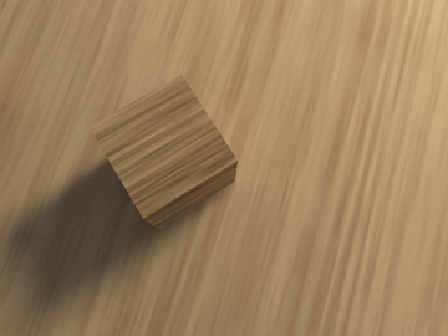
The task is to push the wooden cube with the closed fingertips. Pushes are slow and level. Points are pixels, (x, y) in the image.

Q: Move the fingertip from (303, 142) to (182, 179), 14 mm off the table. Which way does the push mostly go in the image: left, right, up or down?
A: left

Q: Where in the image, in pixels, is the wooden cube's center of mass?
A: (169, 156)

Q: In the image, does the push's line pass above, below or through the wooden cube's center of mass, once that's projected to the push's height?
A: Below it

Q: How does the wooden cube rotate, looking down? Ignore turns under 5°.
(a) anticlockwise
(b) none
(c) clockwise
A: c
